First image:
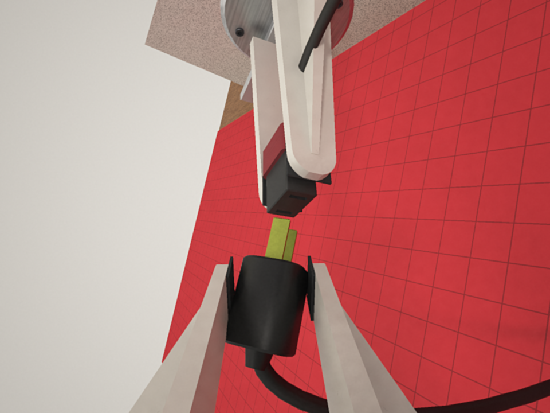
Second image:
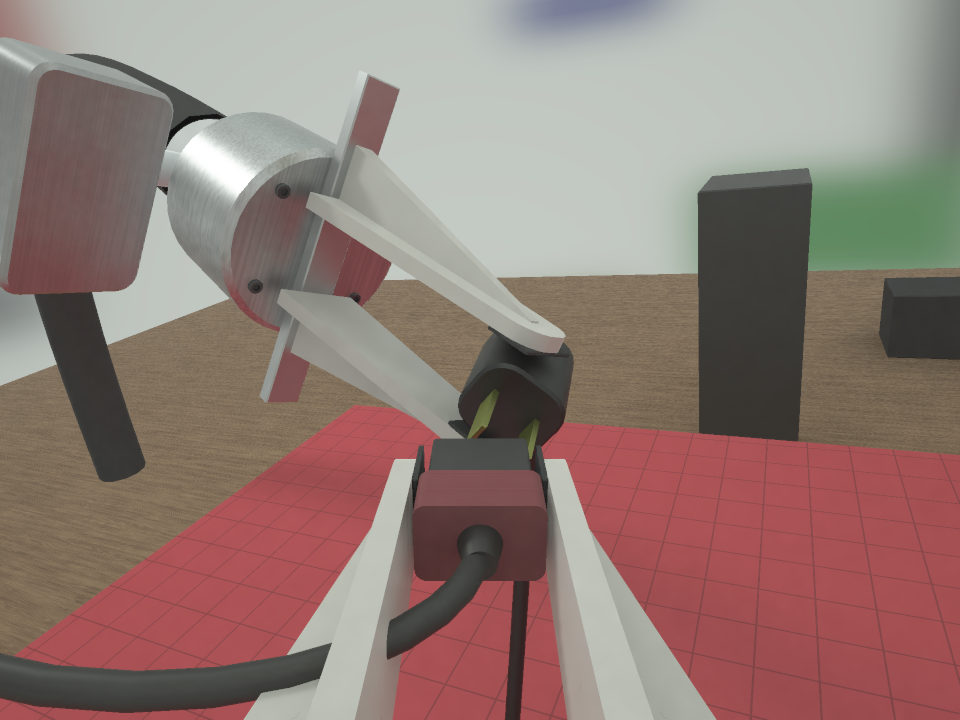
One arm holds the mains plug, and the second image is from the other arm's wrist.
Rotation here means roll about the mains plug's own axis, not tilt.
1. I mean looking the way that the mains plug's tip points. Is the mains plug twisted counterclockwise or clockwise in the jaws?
Counterclockwise

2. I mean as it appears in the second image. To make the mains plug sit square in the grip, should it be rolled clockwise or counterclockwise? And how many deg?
Counterclockwise, 15.6 degrees

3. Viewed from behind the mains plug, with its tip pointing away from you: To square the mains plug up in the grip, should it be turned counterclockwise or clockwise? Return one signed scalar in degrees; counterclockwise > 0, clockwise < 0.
-15.6

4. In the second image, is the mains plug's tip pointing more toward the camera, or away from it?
Toward
